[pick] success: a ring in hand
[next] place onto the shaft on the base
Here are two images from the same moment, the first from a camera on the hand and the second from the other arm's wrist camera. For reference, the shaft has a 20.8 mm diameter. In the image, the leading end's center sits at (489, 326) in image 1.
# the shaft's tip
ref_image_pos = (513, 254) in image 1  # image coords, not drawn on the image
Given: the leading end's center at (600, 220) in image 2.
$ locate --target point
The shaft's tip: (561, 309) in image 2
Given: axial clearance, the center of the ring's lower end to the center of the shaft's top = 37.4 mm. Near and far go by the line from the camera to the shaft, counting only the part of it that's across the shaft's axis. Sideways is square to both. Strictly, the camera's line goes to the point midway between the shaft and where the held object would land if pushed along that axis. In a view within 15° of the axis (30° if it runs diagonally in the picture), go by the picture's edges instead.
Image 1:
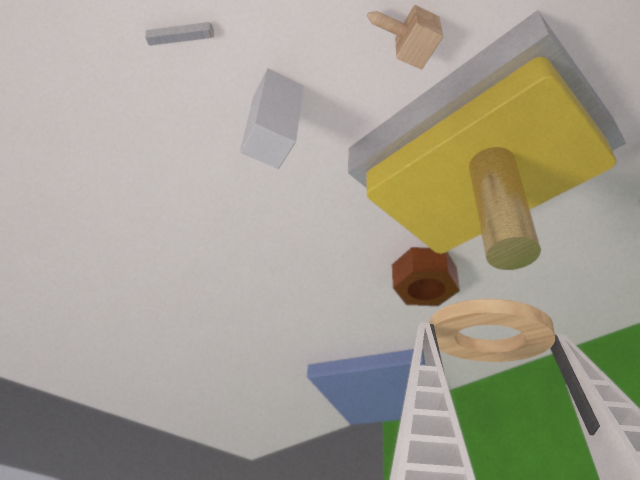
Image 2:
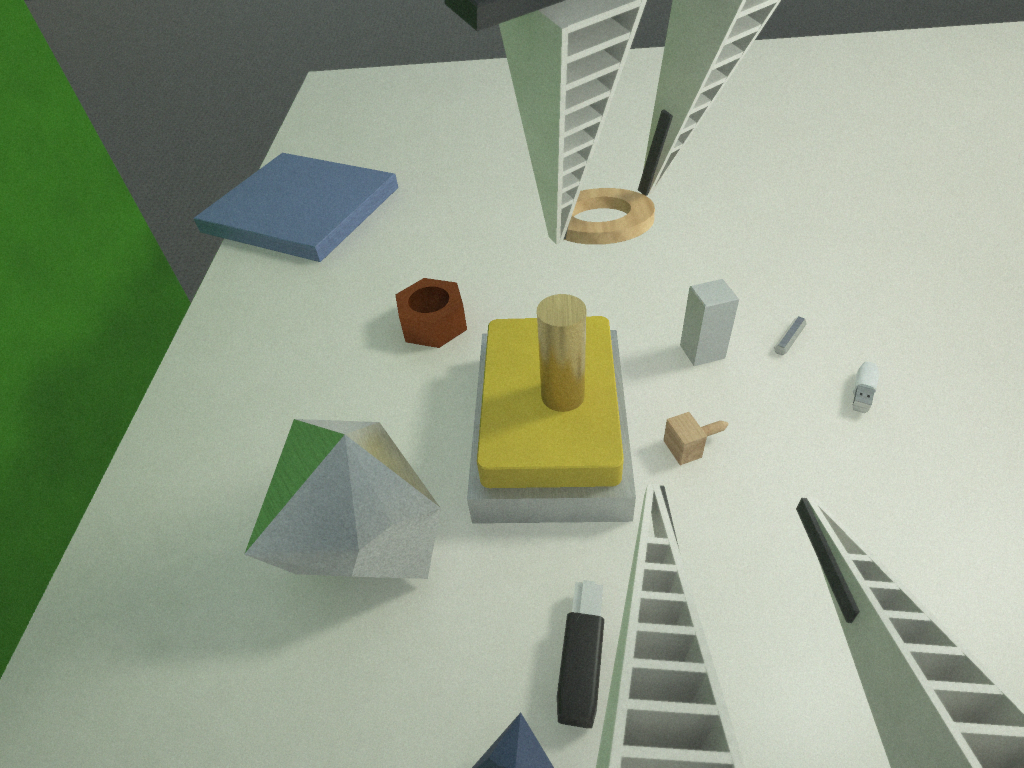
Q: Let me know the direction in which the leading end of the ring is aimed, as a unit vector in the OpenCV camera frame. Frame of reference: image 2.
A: [0.09, 0.78, 0.61]
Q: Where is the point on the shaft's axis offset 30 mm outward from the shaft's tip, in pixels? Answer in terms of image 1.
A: (528, 318)
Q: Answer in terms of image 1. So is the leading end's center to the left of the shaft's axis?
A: yes
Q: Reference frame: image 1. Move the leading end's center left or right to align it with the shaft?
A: right
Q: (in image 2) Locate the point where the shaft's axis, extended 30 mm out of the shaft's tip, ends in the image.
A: (560, 250)
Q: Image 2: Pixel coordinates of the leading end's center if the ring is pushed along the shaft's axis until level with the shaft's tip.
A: (597, 297)
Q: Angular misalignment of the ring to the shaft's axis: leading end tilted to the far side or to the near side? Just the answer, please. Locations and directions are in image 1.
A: near side
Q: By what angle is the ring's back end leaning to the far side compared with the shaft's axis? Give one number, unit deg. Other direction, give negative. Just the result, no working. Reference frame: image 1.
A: 5
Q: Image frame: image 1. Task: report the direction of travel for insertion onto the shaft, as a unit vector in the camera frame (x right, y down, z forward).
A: [0.05, -0.76, 0.65]
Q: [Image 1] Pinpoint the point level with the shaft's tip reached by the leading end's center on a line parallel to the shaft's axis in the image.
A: (474, 243)
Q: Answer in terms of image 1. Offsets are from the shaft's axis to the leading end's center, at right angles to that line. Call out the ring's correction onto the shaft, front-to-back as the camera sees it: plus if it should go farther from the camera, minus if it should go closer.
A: +11 mm
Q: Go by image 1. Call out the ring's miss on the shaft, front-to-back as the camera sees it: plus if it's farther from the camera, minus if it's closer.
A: -11 mm
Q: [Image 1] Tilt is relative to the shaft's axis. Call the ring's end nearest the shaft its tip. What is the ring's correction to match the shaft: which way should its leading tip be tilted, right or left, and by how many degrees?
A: Left, 7 degrees
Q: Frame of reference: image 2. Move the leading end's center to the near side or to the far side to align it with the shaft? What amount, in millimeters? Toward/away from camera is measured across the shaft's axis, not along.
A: near side, 8 mm
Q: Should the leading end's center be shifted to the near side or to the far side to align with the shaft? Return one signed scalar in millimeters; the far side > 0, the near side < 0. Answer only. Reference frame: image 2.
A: -8
